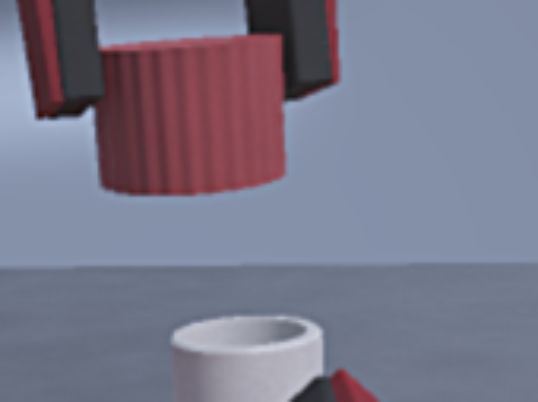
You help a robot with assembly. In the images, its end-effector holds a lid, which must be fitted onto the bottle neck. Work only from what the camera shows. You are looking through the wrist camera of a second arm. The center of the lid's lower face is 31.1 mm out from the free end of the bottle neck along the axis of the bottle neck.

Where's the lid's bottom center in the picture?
[192, 178]
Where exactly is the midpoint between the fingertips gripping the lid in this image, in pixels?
[185, 101]
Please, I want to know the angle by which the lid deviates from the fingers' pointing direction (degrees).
14 deg
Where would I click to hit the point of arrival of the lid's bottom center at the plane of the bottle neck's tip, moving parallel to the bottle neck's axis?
[202, 336]
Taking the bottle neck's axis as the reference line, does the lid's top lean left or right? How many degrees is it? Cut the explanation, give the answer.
0 deg
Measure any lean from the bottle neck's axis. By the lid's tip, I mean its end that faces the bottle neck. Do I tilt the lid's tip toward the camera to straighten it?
Yes.
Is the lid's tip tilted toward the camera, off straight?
No.
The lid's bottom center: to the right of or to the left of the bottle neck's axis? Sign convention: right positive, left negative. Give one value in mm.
-8.5
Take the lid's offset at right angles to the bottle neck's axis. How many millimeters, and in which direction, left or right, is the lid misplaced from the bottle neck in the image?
8.5 mm, left
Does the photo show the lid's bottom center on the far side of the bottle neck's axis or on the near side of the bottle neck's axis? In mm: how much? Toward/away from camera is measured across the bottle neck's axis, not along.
Unclear from this view: somewhere between 9.0 mm to the near side and 3.0 mm to the far side. A closer look or another angle would help.
